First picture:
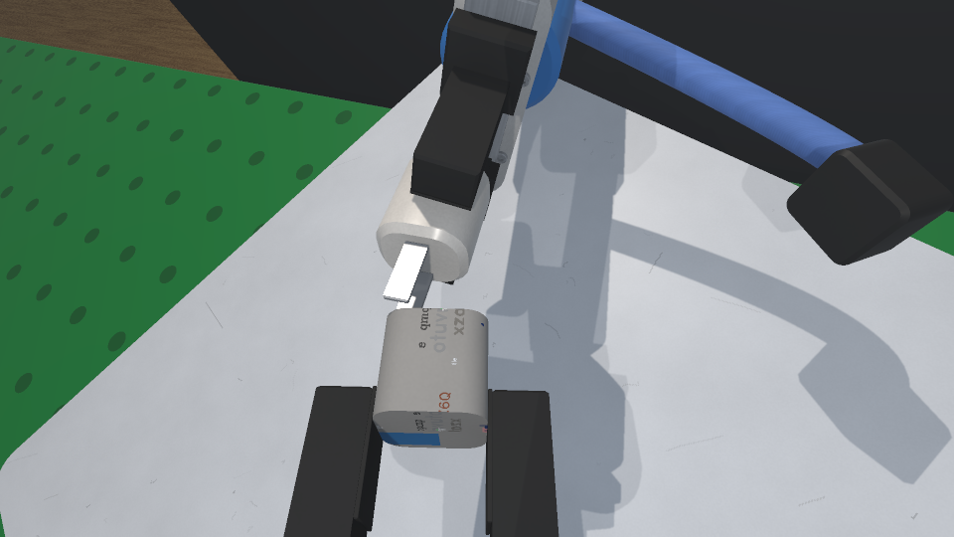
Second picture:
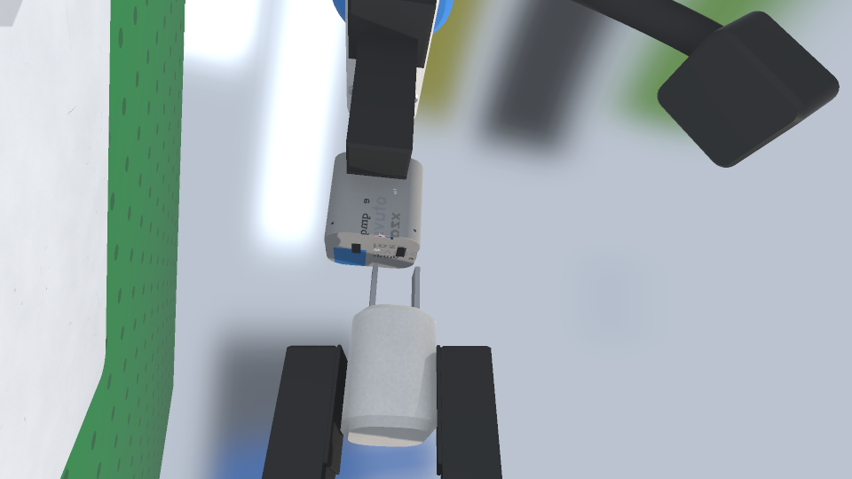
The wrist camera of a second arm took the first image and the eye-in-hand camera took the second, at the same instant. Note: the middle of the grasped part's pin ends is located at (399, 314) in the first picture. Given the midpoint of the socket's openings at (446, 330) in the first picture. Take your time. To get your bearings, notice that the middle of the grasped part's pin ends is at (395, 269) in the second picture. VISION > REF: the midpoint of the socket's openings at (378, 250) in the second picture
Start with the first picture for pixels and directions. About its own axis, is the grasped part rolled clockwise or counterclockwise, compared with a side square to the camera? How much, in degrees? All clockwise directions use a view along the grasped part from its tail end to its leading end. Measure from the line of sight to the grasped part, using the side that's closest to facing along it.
Clockwise, 18°

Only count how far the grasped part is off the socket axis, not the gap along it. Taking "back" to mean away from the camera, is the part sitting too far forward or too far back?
too far forward

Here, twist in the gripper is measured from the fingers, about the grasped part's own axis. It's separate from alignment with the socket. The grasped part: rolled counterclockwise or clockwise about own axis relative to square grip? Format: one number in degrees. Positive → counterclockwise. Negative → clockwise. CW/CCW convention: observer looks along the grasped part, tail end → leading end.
-11

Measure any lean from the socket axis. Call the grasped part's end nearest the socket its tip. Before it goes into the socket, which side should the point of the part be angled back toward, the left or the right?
It should be angled back toward the right.

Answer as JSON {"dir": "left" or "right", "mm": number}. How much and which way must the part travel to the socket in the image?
{"dir": "right", "mm": 12.3}

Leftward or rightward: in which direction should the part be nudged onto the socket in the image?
Rightward

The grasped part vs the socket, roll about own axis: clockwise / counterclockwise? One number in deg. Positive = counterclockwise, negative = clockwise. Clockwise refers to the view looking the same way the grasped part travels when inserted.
-2

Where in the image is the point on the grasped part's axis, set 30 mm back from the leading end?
(433, 225)

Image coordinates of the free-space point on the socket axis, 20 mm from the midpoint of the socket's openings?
(450, 267)

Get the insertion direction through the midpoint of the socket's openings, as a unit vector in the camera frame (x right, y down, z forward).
[-0.02, 0.81, -0.59]

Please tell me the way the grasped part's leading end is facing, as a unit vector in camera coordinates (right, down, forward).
[-0.24, 0.78, -0.57]

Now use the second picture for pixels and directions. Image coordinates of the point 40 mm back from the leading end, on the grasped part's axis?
(389, 402)

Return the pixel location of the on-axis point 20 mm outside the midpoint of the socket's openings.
(373, 319)

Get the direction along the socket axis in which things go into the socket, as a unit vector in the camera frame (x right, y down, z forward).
[0.03, -0.92, 0.40]

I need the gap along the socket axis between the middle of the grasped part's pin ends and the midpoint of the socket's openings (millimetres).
1.1 mm

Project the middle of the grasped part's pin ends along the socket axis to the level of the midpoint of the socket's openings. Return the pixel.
(395, 265)

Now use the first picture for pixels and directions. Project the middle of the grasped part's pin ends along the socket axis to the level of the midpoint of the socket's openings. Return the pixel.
(398, 318)

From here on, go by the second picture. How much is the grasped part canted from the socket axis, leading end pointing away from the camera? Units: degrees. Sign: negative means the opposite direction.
12

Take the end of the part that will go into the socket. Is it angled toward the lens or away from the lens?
Away from the lens

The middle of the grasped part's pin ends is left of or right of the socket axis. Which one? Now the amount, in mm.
Right, 5.4 mm
